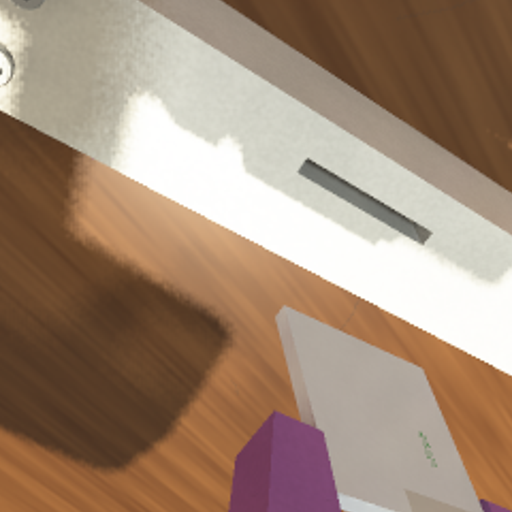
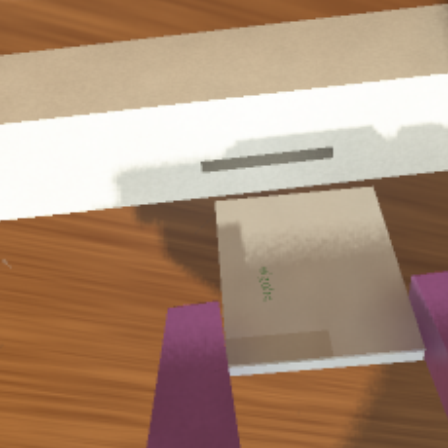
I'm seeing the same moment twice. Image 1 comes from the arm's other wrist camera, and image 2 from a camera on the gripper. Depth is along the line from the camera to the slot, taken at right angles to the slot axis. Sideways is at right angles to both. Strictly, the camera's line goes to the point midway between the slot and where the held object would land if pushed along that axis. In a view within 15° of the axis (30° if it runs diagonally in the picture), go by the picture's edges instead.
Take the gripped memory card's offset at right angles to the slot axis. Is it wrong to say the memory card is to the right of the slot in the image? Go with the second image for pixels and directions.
No
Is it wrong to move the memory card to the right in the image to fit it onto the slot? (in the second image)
Yes
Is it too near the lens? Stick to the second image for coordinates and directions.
Yes
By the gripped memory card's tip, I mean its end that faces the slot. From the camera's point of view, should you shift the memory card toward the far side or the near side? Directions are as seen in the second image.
The far side
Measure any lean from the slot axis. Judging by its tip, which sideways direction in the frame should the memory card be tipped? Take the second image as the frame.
Left
